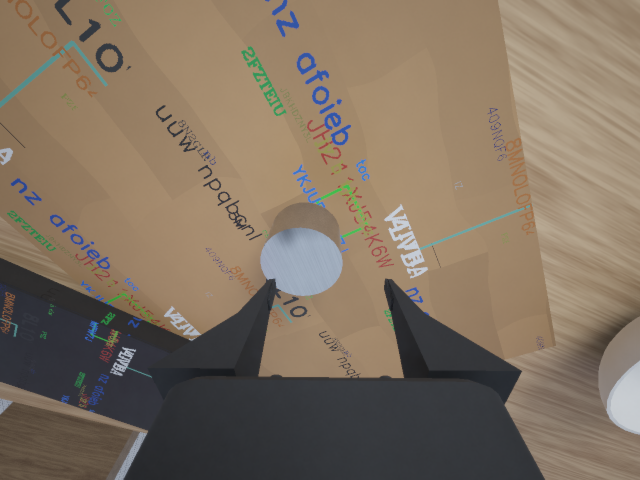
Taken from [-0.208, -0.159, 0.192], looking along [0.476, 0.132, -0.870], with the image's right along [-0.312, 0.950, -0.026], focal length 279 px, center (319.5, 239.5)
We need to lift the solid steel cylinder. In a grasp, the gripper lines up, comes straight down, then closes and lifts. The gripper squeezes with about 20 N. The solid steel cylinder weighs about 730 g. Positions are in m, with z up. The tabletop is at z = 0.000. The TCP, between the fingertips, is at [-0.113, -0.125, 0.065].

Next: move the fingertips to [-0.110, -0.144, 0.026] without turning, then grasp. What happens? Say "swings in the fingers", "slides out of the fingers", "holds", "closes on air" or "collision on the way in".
holds
